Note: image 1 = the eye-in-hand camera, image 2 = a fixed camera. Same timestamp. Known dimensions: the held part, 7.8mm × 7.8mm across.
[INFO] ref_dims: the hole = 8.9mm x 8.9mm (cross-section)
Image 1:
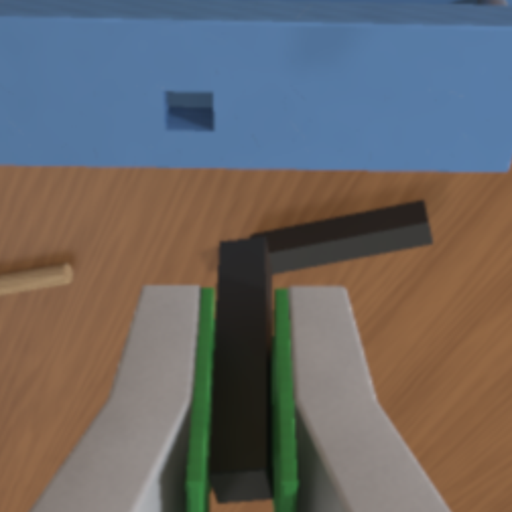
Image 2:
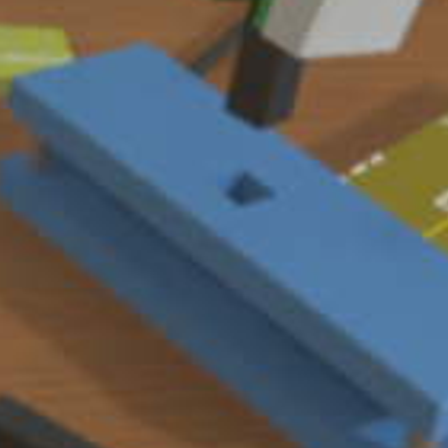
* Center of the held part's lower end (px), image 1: [245, 254]
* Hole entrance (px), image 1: [189, 111]
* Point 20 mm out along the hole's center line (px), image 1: [182, 187]
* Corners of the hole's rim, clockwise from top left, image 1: [162, 91], [213, 92], [214, 131], [165, 130]
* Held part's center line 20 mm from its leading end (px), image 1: [244, 345]
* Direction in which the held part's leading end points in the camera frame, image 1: [-0.01, -0.65, 0.76]
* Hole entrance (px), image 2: [241, 187]
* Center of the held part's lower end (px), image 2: [256, 116]
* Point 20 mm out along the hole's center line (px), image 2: [263, 89]
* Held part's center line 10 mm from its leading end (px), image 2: [269, 63]
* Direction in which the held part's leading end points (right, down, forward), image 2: [-0.10, 0.88, 0.47]
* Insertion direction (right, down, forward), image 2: [-0.06, 0.87, 0.49]
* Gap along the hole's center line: 23.6 mm
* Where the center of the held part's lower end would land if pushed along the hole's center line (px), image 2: [229, 235]
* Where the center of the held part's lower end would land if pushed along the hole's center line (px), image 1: [247, 163]
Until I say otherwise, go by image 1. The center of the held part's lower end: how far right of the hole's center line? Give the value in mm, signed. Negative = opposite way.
11.2
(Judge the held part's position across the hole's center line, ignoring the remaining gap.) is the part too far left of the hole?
no
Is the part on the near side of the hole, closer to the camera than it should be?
No
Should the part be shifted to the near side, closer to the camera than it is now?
Yes
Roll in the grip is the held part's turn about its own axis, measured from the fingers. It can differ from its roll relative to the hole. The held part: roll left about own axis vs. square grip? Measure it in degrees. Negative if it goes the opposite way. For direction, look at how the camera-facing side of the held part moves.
9.5
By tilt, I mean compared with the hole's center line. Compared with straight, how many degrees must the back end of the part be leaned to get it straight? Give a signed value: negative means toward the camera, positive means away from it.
+2.8°
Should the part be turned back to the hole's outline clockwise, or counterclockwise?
clockwise
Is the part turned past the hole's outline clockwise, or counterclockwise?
counterclockwise
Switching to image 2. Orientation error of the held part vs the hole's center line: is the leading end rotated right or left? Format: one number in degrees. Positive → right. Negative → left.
-1.6
